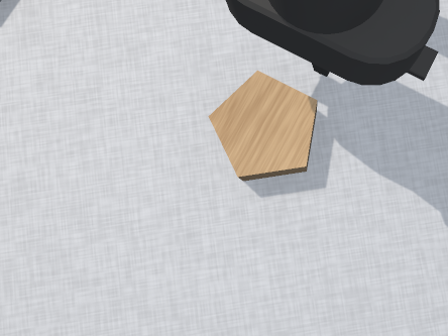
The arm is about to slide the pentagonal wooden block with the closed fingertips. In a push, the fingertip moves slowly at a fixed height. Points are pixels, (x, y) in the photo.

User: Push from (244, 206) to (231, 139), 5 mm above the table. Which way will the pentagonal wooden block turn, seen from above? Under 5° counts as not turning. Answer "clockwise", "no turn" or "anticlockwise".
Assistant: clockwise
